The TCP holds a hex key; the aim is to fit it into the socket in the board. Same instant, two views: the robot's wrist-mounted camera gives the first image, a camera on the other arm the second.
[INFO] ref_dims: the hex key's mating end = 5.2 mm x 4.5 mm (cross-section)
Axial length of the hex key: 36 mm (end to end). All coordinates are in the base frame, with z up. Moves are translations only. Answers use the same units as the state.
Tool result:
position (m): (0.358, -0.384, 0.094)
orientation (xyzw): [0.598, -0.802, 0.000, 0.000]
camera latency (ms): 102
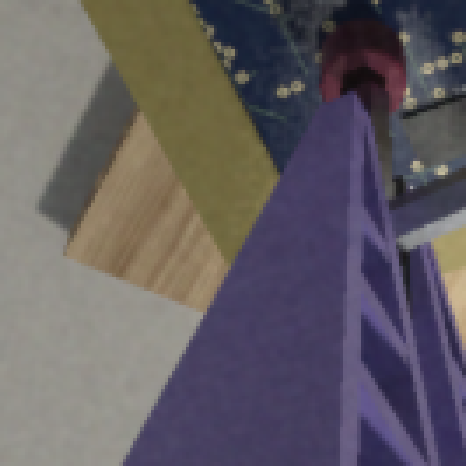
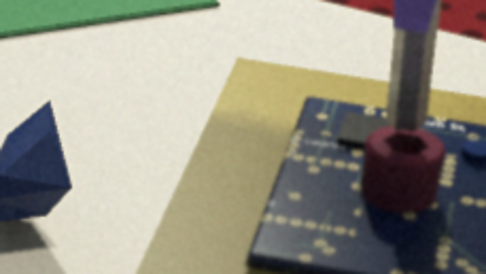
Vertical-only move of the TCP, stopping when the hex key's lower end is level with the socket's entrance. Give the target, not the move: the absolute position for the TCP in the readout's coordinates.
(0.358, -0.384, 0.091)
